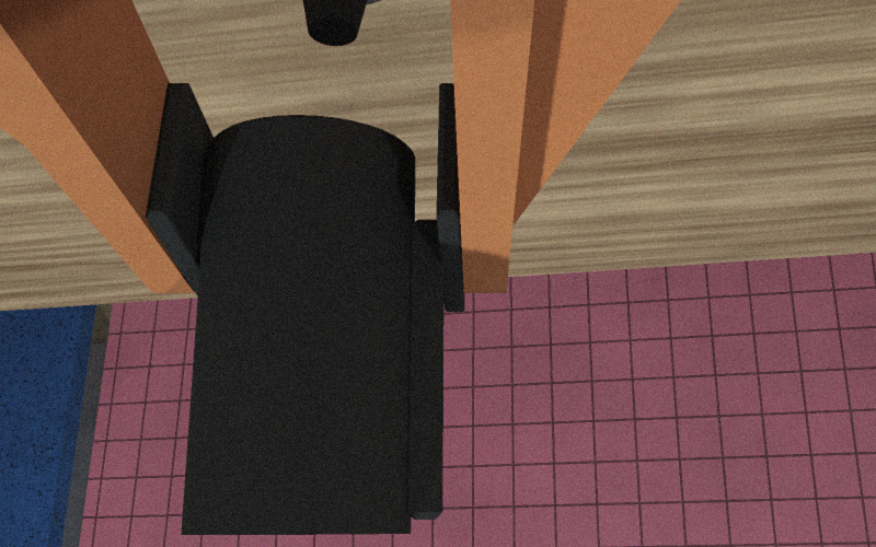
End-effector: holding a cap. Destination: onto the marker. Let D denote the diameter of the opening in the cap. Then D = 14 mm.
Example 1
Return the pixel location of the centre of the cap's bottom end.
(313, 154)

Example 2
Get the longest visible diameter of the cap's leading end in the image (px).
206

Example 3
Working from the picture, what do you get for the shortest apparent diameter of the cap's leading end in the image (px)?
75

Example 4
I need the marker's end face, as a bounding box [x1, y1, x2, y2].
[307, 17, 357, 46]

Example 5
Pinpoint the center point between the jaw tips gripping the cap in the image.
(340, 253)

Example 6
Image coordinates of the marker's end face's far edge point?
(331, 45)

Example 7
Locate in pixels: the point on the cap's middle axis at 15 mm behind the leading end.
(306, 336)

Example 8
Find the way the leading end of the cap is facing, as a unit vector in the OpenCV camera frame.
[-0.01, -0.97, 0.25]

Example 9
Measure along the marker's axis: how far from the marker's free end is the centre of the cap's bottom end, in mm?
10 mm

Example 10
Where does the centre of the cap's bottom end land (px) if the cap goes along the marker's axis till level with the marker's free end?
(320, 51)

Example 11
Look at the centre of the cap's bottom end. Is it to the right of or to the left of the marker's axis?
left

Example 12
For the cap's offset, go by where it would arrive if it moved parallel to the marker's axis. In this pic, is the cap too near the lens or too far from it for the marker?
Too far

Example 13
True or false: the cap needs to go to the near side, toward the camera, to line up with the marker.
True

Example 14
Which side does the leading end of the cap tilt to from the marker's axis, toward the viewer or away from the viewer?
toward

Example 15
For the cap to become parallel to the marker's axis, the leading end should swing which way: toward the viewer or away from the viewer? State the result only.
away
